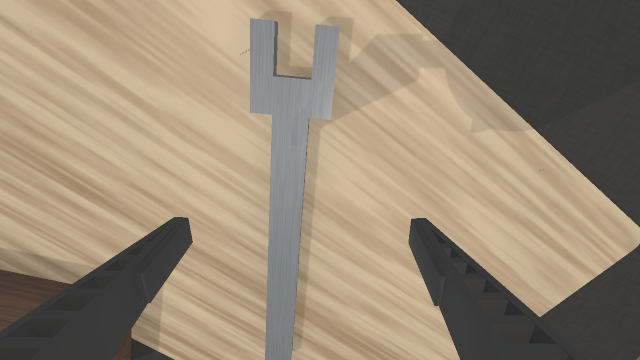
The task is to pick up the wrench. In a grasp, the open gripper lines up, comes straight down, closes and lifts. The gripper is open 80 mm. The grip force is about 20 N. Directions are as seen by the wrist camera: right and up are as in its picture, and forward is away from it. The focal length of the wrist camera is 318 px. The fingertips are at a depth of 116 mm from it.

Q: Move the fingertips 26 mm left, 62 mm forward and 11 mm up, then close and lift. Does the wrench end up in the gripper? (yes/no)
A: yes

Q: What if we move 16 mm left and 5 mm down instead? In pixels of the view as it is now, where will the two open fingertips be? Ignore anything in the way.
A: (147, 243) and (365, 244)

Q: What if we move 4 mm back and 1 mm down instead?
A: (187, 234) and (412, 235)
